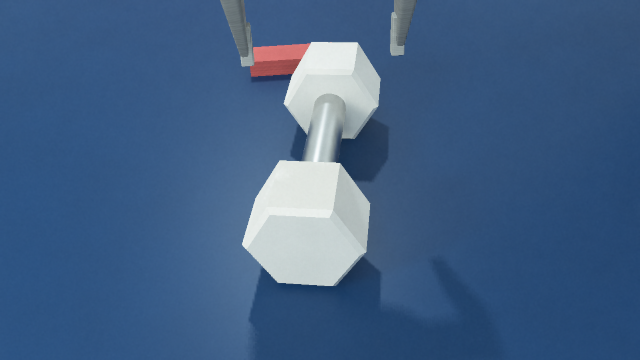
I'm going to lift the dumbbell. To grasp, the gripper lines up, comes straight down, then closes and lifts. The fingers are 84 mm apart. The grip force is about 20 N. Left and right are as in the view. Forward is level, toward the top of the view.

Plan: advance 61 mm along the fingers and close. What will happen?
It slips out of the fingers as they lift.
